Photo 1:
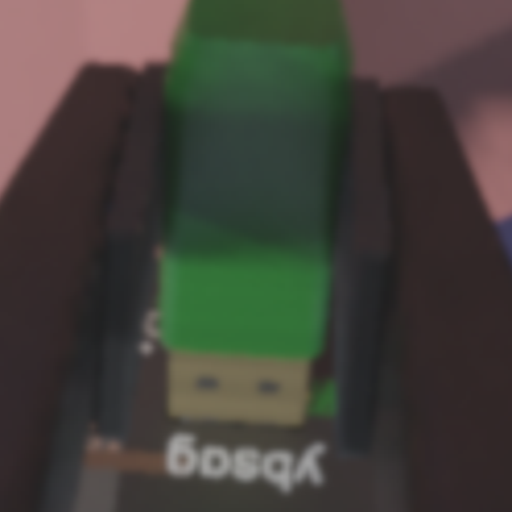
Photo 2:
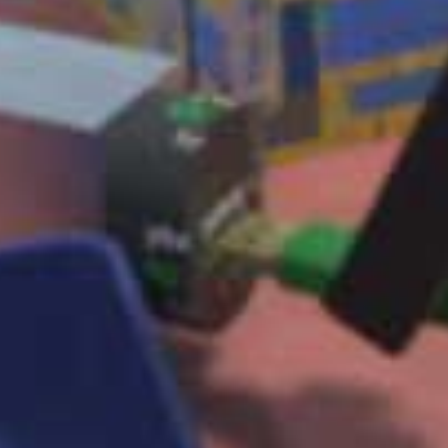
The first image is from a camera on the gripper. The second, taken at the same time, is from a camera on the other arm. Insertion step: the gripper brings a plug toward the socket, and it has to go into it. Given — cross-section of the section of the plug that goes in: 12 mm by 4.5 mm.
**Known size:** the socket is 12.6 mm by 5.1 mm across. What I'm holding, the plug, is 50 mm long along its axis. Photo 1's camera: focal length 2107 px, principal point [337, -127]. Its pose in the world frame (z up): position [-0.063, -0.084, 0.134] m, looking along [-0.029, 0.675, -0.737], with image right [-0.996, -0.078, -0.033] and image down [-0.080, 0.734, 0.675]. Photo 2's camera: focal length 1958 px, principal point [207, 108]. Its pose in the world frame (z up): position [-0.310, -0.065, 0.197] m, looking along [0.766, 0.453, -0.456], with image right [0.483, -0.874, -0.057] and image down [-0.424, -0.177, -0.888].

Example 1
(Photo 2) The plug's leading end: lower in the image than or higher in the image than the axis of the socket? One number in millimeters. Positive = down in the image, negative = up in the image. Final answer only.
0
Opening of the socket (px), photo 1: [237, 401]
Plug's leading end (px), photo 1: [237, 400]
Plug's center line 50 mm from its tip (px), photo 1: [264, 13]
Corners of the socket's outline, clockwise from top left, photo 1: [170, 372], [308, 382], [305, 431], [164, 420]
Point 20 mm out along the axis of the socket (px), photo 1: [248, 264]
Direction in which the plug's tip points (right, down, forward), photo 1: [-0.07, 0.73, 0.68]
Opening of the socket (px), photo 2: [228, 238]
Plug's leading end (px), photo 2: [229, 238]
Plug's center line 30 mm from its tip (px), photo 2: [392, 275]
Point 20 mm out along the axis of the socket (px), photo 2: [335, 263]
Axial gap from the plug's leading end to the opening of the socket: 0 mm
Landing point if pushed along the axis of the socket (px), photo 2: [228, 238]
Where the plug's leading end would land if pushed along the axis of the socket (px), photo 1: [237, 401]
